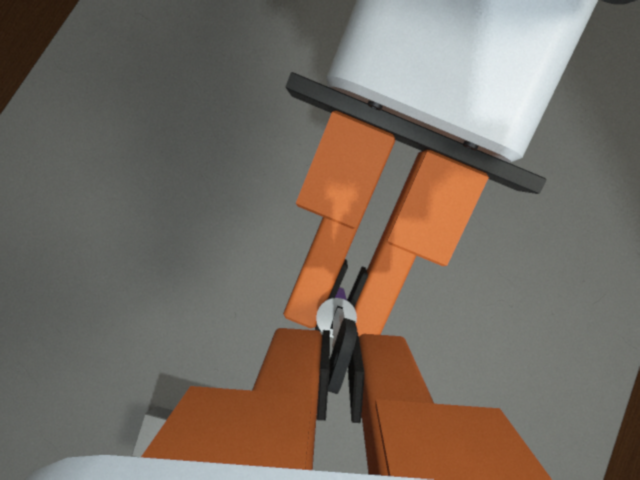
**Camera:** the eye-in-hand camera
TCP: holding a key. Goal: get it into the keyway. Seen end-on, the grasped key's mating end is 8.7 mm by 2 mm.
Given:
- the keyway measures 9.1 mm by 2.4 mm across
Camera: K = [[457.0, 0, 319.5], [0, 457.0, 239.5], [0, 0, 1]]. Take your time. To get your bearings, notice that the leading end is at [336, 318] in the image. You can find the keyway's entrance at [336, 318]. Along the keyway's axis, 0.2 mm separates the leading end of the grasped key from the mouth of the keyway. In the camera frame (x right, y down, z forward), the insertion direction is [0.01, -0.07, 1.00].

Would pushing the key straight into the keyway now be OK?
Yes. It's lined up and straight, so push it straight in.
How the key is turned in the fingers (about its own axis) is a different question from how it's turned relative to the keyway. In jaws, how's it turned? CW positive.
+13.8°
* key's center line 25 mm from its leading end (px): [338, 336]
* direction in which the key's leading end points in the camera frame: [0.01, -0.06, 1.00]
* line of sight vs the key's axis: 13.4°
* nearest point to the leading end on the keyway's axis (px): [336, 318]
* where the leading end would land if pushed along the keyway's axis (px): [336, 318]
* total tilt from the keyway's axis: 0.2°
